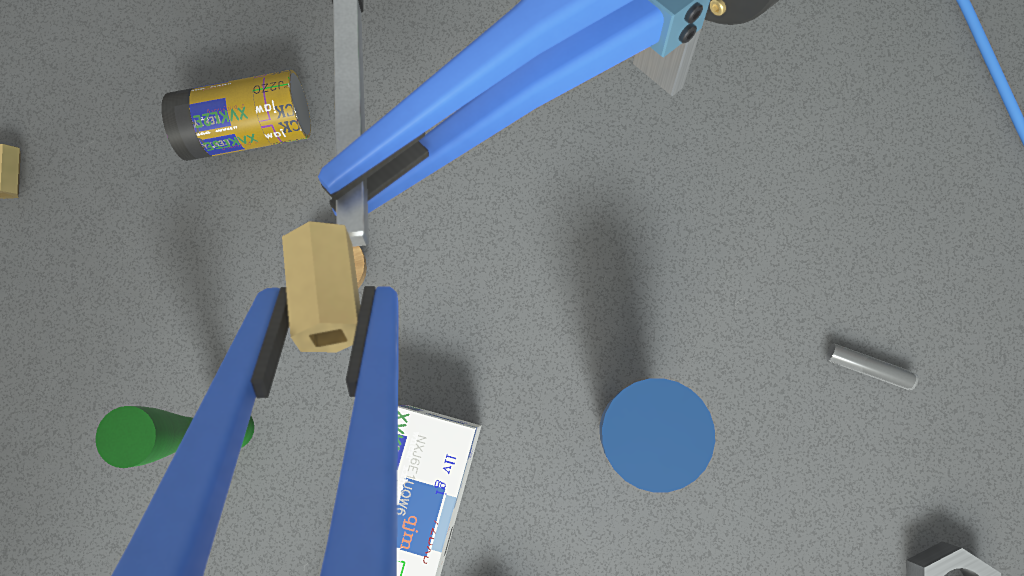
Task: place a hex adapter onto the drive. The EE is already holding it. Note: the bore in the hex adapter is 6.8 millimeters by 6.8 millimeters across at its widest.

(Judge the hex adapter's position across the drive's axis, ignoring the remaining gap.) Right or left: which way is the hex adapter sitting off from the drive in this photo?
left
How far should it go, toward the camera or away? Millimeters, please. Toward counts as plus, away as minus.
-5.2 mm
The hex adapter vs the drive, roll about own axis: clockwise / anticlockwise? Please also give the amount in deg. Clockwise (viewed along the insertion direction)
0 degrees
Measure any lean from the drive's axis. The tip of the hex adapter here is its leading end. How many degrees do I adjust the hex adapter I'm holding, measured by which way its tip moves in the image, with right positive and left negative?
5°
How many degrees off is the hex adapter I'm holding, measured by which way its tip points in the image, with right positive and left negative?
-5°
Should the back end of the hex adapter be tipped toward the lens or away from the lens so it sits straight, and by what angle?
Away from the lens, 4°
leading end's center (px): (317, 239)
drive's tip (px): (353, 241)
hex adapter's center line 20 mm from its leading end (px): (326, 320)
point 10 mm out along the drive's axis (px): (354, 281)
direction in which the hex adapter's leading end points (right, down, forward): [-0.20, -0.87, 0.44]
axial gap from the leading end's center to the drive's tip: 2.1 mm
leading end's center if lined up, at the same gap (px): (353, 249)
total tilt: 7 degrees
